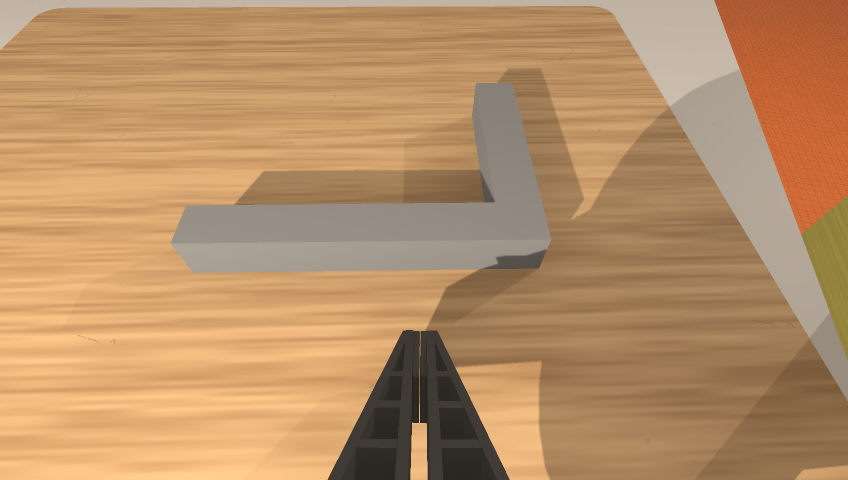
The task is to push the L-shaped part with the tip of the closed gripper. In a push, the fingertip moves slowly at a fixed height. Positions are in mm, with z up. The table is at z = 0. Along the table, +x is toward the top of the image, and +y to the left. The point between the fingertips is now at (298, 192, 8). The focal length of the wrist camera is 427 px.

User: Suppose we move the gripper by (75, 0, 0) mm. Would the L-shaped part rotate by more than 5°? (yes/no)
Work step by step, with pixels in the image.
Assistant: The push goes from (419, 351) to (421, 191).
In the image, it goes mostly up.
The center of mass is at (421, 202).
The push's line passes through the center of mass.
Pushing up, through the center of mass, slides it with almost no turn.
Answer: no
